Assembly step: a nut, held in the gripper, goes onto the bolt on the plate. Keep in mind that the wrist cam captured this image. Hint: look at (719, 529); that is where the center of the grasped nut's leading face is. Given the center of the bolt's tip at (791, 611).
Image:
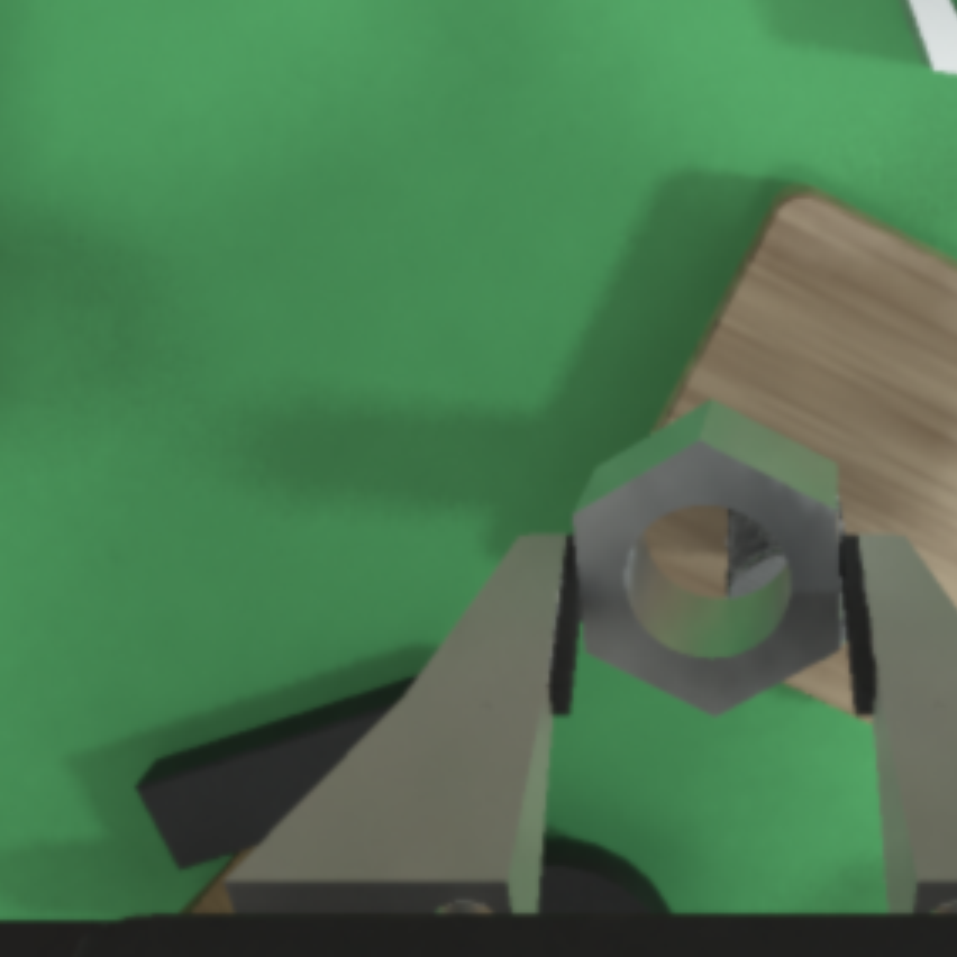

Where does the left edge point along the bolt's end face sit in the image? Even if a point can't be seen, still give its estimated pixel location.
(730, 612)
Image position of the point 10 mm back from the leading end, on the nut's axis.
(710, 567)
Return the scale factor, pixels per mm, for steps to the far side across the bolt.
7.8
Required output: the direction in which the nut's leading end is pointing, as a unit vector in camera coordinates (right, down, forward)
[0.09, -0.28, 0.96]
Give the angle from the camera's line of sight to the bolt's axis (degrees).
26 degrees
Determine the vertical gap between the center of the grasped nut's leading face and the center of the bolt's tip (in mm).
11.0 mm
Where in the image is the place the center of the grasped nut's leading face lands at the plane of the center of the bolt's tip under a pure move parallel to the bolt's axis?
(720, 493)
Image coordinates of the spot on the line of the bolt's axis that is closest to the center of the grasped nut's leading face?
(794, 655)
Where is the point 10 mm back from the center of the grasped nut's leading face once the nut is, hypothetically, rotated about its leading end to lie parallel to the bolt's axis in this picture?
(717, 567)
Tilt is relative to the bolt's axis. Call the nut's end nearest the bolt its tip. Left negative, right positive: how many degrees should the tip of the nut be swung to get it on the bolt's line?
-4°
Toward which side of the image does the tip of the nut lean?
Right
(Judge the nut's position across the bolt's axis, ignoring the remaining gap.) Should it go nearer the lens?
No
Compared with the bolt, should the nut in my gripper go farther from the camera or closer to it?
It should go farther from the camera.
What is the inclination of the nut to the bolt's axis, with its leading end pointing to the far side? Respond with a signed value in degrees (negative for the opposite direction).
0
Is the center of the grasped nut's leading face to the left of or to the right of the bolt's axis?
Left
